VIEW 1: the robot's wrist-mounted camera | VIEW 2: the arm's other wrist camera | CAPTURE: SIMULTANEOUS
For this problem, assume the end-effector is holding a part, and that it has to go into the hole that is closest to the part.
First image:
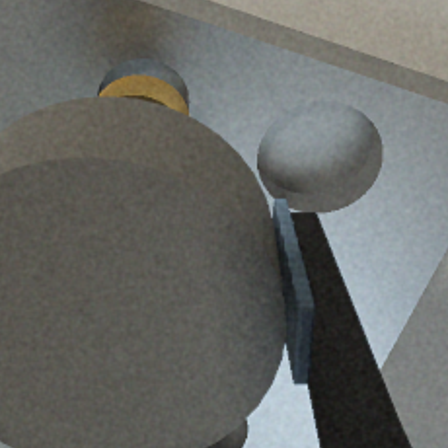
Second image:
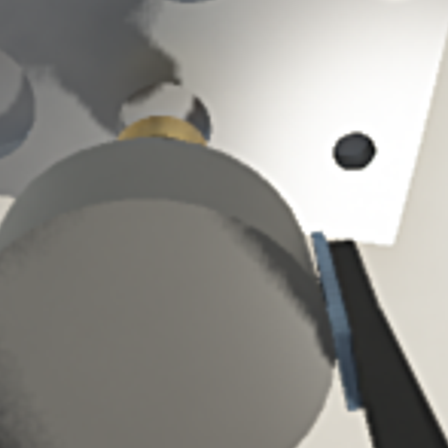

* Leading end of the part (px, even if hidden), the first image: (141, 119)
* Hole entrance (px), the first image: (143, 102)
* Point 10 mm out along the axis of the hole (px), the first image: (141, 117)
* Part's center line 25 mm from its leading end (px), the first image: (130, 167)
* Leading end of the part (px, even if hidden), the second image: (161, 159)
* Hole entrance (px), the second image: (164, 127)
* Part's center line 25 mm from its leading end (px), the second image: (158, 208)
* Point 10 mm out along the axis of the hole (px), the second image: (161, 142)
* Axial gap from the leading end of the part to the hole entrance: 15.6 mm
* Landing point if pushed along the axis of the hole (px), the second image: (165, 134)
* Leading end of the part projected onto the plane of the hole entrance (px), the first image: (143, 95)

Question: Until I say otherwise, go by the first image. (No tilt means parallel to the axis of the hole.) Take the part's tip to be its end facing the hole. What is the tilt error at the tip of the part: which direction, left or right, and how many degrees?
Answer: Right, 3°

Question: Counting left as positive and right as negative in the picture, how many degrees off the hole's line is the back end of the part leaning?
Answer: 3°

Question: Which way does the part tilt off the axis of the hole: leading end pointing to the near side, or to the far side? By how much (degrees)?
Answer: 0°

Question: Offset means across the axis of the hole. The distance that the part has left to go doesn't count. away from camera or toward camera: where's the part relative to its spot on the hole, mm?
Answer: toward camera, 2.0 mm

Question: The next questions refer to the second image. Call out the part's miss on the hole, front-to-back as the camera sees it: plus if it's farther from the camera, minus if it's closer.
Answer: +1.9 mm

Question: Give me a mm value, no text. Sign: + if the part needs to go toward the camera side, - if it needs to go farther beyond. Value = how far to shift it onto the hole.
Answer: 1.9

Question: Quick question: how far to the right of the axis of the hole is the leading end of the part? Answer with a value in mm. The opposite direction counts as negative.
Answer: 0.6

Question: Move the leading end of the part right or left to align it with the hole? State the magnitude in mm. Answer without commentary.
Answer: 0.6 mm left
